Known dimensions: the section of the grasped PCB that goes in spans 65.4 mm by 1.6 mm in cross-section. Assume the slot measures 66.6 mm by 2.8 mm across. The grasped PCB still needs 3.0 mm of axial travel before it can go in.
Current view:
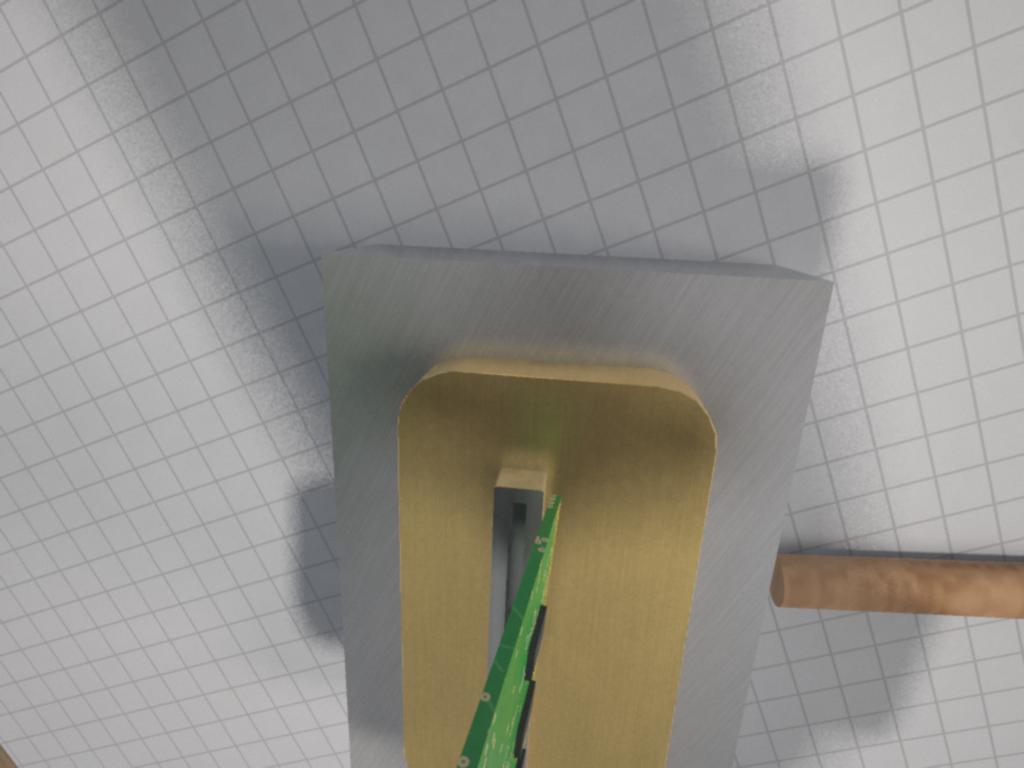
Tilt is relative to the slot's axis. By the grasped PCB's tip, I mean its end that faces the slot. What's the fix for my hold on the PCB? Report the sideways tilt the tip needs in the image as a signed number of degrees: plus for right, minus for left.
-6.1°
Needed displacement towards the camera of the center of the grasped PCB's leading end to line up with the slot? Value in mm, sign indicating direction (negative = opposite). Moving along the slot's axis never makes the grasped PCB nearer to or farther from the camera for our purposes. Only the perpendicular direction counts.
-4.8
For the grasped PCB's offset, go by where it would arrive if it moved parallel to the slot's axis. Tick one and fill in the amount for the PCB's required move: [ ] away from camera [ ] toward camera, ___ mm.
Away from camera, 4.8 mm
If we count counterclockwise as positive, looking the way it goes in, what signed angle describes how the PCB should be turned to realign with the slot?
3.6°
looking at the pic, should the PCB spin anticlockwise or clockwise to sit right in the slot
anticlockwise
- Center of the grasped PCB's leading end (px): (532,660)
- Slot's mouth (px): (509,665)
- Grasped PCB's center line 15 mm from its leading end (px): (513,734)
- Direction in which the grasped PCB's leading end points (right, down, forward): [0.23, -0.28, 0.93]
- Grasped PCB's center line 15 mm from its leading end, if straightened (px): (524,736)
